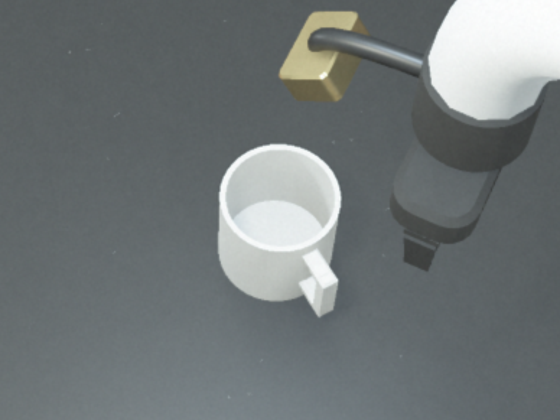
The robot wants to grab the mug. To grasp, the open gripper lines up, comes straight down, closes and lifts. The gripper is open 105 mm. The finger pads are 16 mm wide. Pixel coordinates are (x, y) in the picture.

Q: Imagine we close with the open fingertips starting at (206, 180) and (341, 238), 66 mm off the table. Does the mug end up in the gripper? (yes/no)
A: yes
